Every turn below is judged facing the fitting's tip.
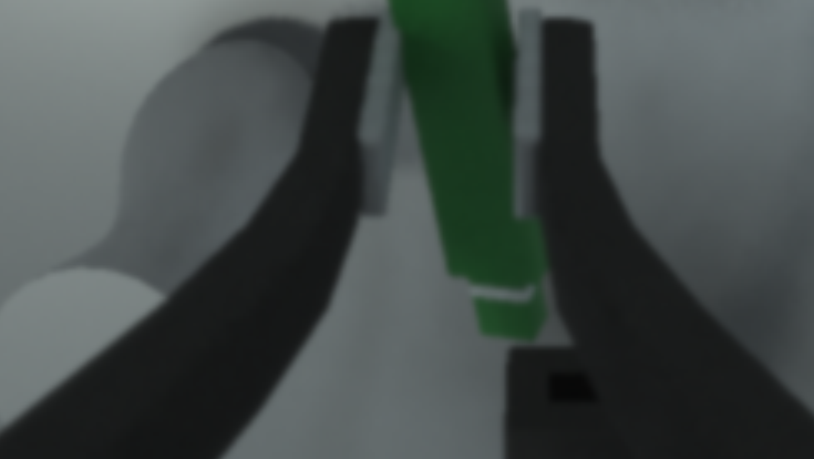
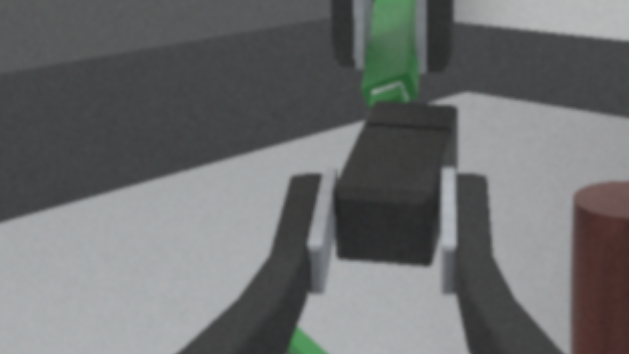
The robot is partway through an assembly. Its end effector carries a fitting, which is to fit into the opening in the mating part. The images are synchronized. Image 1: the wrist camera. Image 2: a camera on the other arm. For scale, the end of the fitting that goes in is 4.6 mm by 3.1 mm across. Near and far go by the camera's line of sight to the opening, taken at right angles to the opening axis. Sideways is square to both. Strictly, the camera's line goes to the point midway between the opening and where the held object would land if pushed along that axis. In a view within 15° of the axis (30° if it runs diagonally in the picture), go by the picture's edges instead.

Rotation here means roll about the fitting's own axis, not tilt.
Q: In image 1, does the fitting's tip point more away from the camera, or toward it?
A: Away

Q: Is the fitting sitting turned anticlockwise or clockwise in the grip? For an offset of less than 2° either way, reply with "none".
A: Anticlockwise
